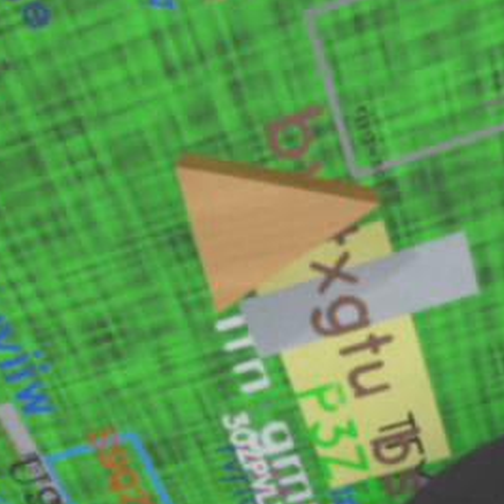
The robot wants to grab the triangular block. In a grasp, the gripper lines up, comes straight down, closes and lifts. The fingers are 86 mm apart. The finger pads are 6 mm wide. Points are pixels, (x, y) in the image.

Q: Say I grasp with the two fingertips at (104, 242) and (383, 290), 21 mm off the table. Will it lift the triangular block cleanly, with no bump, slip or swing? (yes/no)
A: no
